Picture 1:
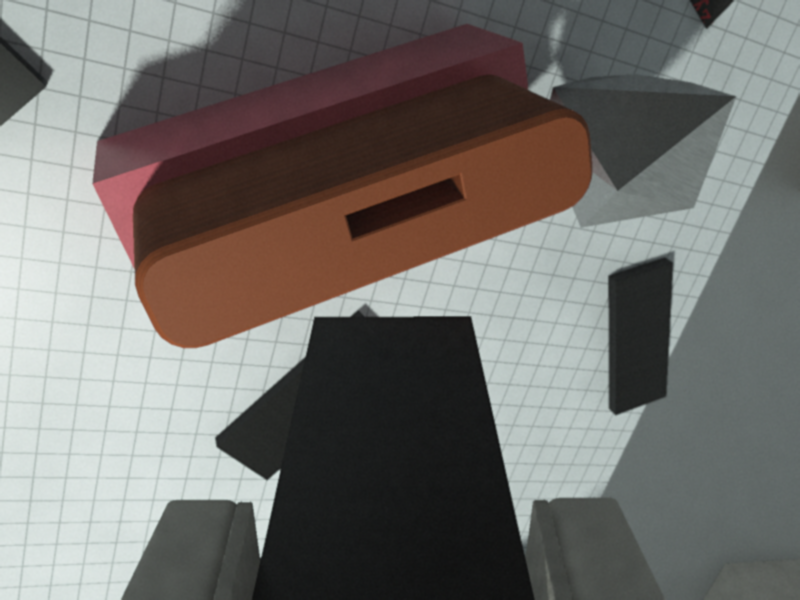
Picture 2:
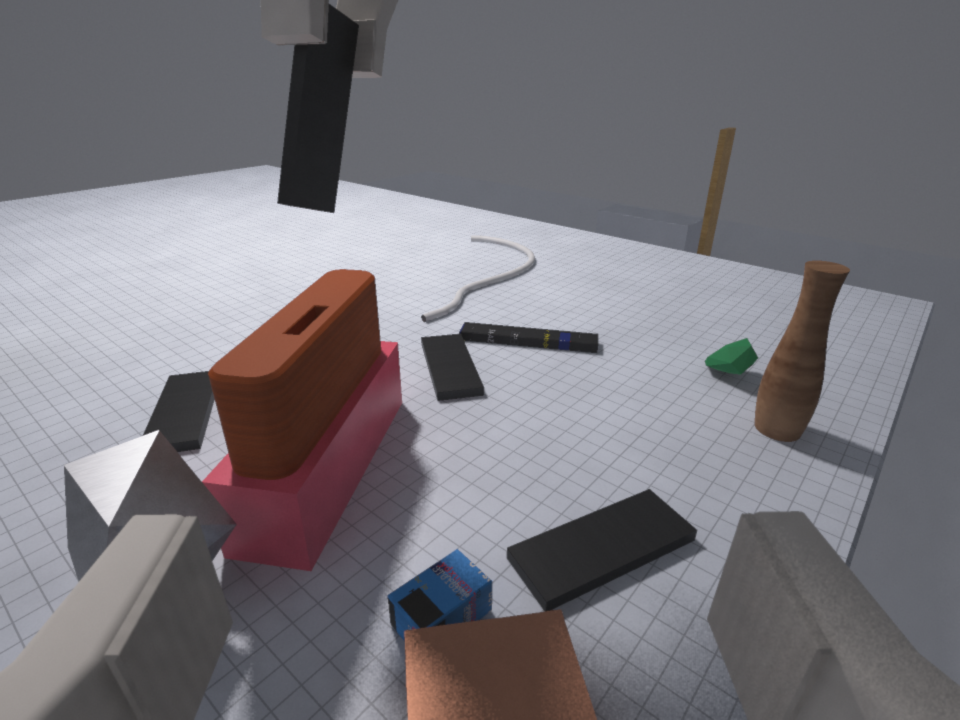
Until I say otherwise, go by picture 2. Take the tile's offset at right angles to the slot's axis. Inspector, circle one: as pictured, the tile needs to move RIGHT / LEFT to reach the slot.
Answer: Left
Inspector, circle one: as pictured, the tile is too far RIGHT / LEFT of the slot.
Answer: Right
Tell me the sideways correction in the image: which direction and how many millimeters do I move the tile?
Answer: Left, 6.5 mm
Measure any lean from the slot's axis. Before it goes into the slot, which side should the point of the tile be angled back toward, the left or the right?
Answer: It should be angled back toward the right.
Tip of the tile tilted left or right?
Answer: Left
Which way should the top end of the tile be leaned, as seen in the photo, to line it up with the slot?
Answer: Left
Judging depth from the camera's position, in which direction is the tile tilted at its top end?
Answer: Away from the camera's position
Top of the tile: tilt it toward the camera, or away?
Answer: Toward
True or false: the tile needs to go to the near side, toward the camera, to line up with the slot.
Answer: True
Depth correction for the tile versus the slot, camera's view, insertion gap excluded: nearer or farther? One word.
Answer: nearer
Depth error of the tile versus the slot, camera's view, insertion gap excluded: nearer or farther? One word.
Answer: farther
